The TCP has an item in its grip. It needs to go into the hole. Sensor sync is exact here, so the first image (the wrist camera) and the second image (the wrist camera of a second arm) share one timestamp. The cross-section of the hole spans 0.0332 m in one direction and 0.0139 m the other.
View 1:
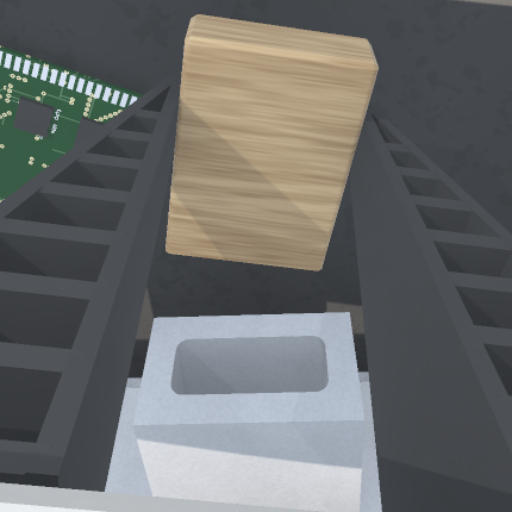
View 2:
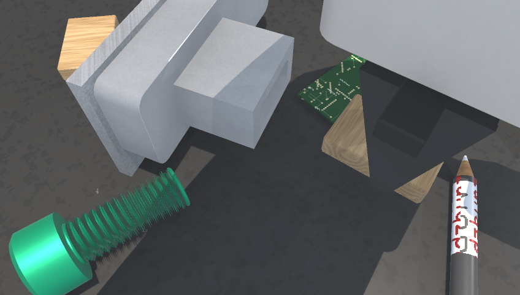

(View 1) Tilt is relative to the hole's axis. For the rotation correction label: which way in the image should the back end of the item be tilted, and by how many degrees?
Left, 12°

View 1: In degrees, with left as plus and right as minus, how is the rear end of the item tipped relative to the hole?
-12°

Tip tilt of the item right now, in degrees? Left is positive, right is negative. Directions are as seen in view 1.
+12°

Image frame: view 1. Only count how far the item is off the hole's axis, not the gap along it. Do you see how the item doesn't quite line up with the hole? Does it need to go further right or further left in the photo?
It needs to go further left.

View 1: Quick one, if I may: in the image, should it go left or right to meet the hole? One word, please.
left

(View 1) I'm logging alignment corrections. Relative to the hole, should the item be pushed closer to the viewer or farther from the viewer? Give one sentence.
It should be pushed closer to the viewer.

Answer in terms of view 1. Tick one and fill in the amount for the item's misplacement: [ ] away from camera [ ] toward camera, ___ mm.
Away from camera, 4 mm

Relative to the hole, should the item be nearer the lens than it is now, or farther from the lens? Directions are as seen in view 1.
Nearer
